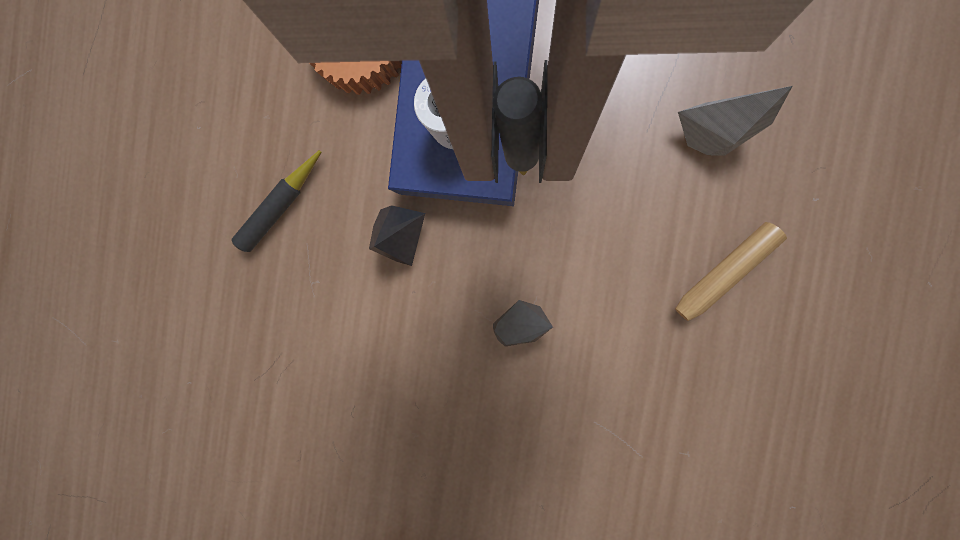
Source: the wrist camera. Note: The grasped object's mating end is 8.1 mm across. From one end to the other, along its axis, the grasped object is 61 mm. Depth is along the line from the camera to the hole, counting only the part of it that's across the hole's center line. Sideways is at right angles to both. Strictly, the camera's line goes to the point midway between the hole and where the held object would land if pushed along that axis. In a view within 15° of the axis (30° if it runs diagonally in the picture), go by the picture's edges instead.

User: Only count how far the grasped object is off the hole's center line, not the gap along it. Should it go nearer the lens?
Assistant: No
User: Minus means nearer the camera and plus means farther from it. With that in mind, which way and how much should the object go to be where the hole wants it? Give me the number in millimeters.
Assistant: +37.1 mm
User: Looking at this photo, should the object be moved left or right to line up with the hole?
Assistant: It should be moved left.
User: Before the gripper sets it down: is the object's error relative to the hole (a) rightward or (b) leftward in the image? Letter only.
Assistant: a
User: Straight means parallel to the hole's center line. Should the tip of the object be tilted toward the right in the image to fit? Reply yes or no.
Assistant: yes
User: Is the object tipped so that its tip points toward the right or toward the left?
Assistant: Its tip points toward the left.
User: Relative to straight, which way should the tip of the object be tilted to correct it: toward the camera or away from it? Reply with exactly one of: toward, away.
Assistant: away
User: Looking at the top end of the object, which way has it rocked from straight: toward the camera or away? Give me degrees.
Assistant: Away from the camera, 2°
